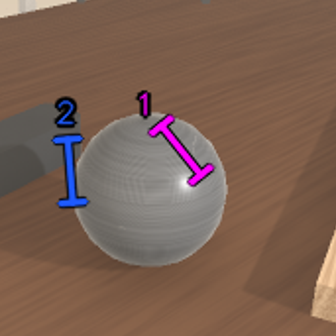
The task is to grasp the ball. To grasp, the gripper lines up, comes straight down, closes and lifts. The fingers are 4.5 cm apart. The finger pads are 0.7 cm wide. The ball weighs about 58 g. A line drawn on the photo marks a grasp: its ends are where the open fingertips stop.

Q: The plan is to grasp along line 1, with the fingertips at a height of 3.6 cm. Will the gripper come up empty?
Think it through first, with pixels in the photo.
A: Open fingertips: (161, 125) and (200, 174)
Way in: a finger hits the ball at (195, 138).
Answer: Yes
